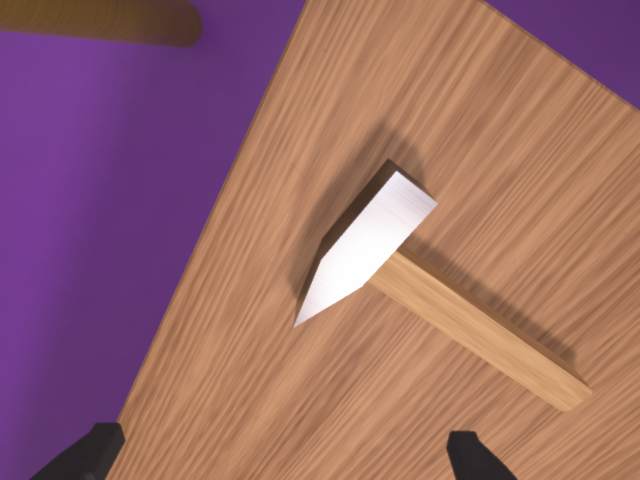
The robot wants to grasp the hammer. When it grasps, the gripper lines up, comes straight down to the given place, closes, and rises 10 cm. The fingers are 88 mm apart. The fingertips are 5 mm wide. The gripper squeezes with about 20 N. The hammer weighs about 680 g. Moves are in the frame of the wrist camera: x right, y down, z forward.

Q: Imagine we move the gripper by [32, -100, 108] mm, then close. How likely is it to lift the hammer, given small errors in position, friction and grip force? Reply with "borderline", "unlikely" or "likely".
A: unlikely

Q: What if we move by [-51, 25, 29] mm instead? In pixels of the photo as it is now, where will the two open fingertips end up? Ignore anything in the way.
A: [20, 459] and [271, 465]

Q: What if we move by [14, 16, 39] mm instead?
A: [214, 420] and [448, 425]

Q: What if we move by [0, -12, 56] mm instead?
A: [192, 336] and [402, 340]

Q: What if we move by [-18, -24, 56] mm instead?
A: [150, 307] and [360, 311]

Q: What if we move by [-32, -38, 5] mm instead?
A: [20, 288] and [327, 294]

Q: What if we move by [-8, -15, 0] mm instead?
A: [96, 378] and [418, 385]

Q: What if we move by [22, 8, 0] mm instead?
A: [205, 460] and [529, 468]
